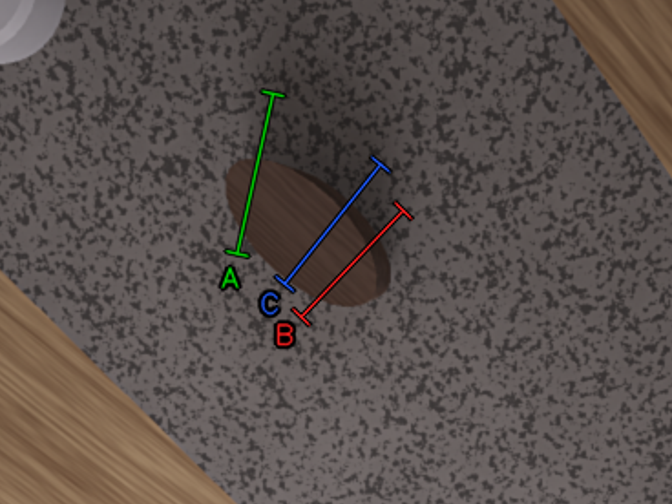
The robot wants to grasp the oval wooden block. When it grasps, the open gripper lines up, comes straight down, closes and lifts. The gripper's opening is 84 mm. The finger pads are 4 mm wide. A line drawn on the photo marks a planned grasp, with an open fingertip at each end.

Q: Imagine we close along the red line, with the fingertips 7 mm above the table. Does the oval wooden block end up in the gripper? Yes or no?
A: Yes
